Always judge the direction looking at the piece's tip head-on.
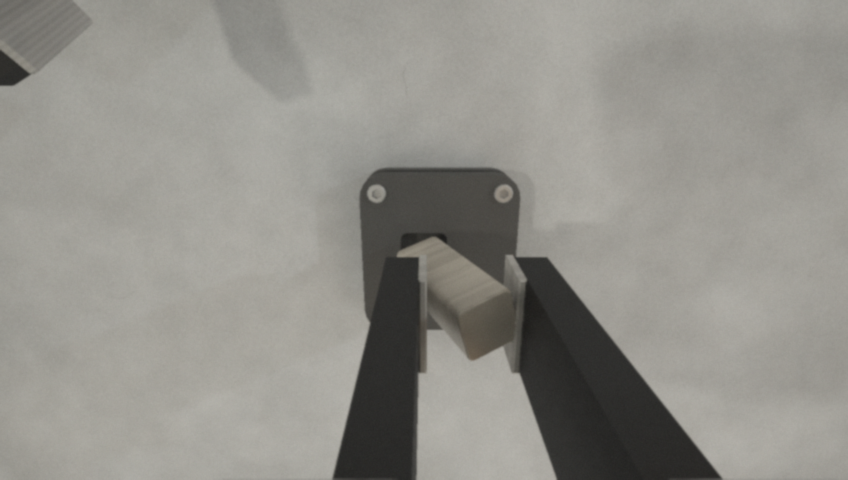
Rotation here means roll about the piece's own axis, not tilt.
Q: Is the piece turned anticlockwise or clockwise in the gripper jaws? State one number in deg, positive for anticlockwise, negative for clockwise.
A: -17
